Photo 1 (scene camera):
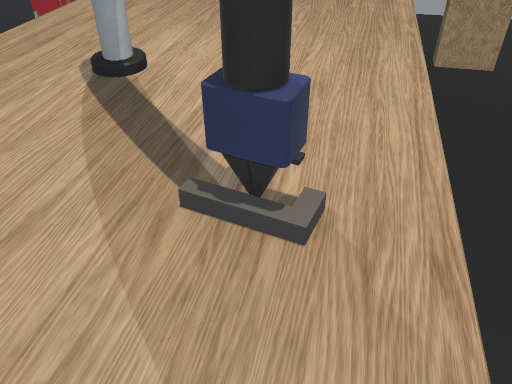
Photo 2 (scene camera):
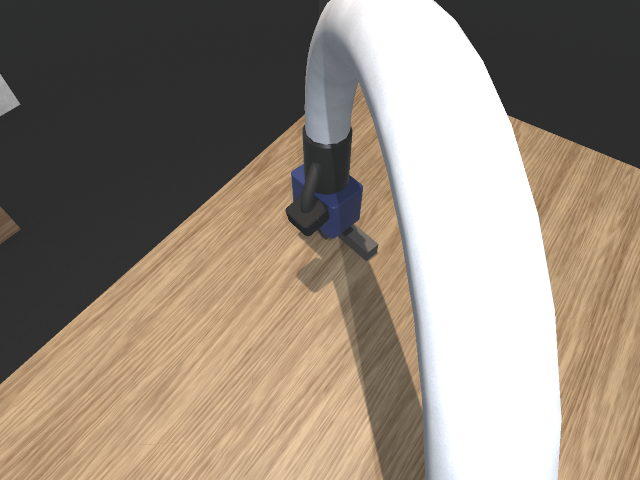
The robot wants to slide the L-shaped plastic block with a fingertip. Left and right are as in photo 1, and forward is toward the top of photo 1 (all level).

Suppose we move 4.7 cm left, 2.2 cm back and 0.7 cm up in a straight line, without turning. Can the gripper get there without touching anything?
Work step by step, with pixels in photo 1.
Path of the gripper's tip: [256, 194] to [207, 203]
Height above the table: 0.9 cm to 1.6 cm
After 1.3 cm, a finger hits the L-shaped plastic block at [247, 194].
Answer: No.
